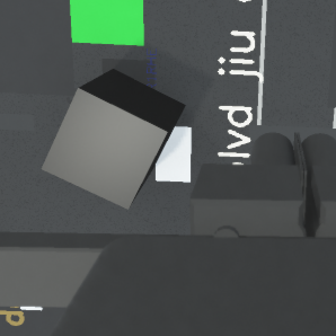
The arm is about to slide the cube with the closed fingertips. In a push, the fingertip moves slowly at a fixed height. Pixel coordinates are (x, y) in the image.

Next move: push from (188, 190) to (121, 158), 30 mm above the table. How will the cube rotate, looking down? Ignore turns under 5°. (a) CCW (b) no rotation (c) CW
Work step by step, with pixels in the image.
In the image, it goes mostly left.
The center of mass is at (120, 134).
The push's line passes below the center of mass.
Pushing left, below the center of mass, turns it clockwise.
Answer: c
